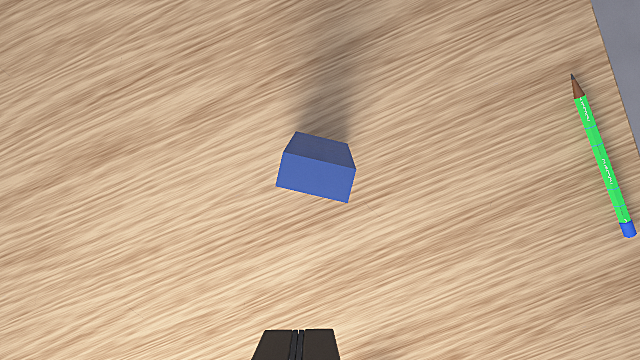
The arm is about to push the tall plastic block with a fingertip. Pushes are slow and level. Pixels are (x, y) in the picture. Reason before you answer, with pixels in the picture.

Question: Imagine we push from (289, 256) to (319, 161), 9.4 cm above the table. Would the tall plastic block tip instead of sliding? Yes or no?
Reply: Center of mass: (317, 161)
The push is 9.4 cm up, and the edge of the base is 1.0 cm past the center of mass.
Tipping takes table friction over about 0.1, and most tables have more.
Answer: Yes
